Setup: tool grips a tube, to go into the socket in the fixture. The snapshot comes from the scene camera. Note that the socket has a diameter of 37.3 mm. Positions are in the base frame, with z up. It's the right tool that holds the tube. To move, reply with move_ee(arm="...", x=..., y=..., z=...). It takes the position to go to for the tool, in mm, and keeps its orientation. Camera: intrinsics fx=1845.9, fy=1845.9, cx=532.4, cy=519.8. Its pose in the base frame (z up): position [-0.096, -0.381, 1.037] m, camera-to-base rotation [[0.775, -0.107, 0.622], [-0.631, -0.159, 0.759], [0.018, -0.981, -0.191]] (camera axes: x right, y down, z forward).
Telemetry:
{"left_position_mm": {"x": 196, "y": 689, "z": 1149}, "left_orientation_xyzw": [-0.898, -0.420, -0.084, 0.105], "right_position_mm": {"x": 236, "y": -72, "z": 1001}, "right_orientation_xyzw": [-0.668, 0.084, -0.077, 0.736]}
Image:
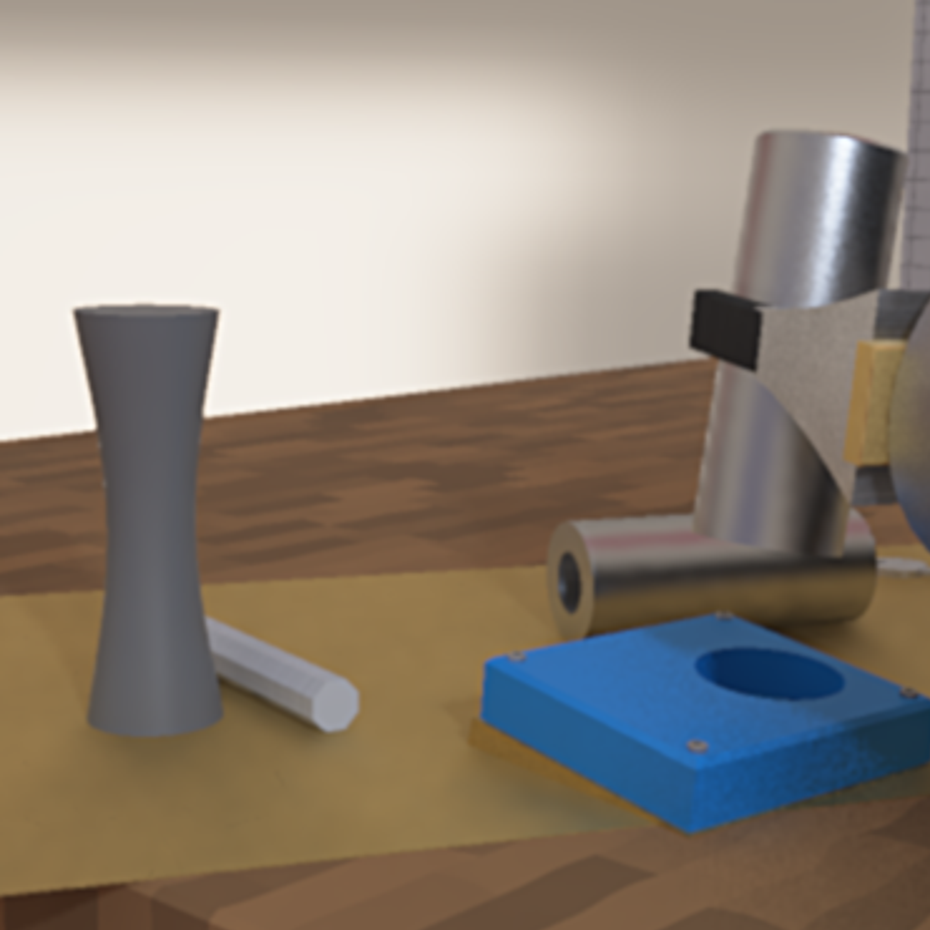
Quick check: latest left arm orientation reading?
[-0.898, -0.420, -0.084, 0.105]
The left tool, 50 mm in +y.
move_ee(arm="left", x=196, y=739, z=1149)
